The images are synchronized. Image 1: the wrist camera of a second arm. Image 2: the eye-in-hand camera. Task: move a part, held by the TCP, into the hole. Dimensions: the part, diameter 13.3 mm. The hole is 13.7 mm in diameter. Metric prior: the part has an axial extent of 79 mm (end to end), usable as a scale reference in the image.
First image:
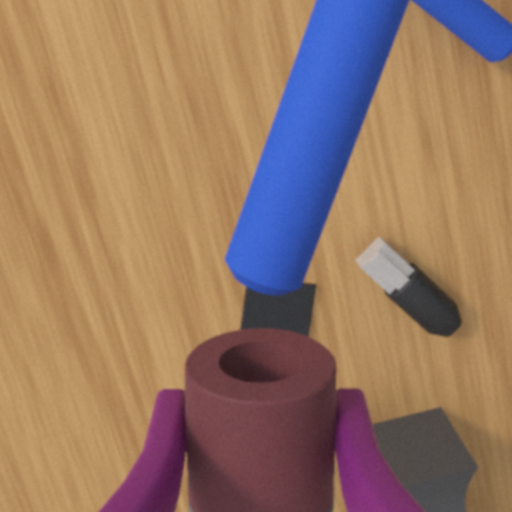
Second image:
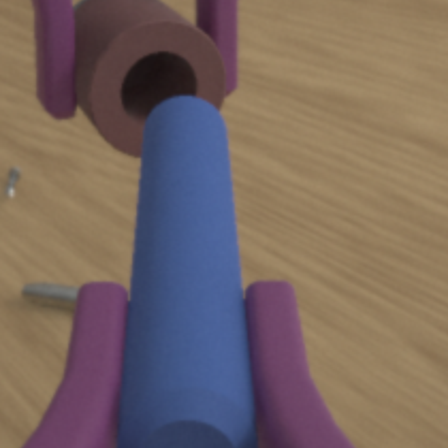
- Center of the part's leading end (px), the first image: [259, 281]
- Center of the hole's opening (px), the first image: [260, 361]
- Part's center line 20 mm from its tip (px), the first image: [301, 168]
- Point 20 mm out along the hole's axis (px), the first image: [260, 244]
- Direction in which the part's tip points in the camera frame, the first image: [-0.33, 0.93, 0.17]
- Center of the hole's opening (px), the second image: [159, 90]
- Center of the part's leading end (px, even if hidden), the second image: [185, 130]
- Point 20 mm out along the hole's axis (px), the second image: [200, 130]
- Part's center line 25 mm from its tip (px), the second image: [185, 201]
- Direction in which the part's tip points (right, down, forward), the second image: [-0.01, -0.22, 0.98]
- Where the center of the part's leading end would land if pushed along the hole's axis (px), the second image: [160, 105]
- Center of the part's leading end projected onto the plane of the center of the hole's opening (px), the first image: [259, 353]

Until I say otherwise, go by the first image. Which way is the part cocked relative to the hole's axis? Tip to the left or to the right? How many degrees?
19° left

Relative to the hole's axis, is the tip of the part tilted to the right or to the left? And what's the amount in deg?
19° left

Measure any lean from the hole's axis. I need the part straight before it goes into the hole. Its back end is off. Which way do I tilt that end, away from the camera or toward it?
Toward the camera.

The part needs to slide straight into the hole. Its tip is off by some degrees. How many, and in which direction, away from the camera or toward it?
2 degrees, toward the camera.

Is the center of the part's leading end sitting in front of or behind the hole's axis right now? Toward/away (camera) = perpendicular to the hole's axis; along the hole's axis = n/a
Behind

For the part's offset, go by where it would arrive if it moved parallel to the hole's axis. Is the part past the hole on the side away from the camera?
Yes

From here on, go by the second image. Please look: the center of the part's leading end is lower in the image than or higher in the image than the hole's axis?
Lower
